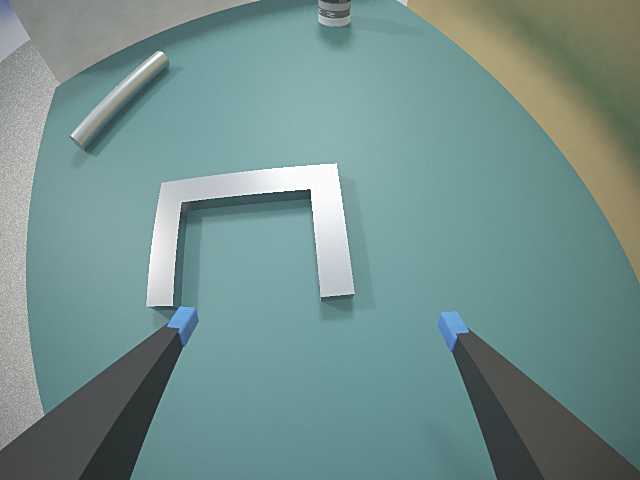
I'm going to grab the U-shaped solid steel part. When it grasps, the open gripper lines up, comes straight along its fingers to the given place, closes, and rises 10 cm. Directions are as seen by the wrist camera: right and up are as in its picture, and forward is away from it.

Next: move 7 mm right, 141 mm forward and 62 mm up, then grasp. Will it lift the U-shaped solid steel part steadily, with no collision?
No.

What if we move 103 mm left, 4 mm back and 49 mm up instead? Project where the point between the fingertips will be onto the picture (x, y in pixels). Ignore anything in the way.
(85, 196)

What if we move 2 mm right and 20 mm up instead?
(324, 268)
